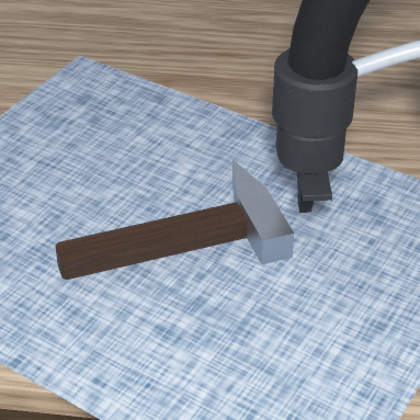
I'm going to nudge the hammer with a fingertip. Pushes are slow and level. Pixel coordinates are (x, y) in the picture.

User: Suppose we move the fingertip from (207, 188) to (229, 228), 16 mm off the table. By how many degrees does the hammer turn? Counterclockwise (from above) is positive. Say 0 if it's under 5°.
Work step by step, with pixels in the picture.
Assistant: In the picture, it goes mostly down.
The center of mass is at (249, 218).
The push's line passes left of the center of mass.
Pushing down, left of the center of mass, turns it counterclockwise.
Answer: 32
